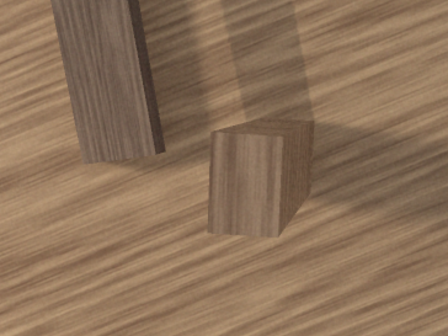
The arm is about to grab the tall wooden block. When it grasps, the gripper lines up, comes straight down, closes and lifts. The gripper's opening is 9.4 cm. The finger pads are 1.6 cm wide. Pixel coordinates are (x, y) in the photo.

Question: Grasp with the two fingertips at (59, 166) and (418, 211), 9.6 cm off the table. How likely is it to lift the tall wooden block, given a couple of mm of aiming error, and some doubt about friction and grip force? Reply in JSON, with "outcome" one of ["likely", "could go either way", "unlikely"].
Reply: {"outcome": "could go either way"}
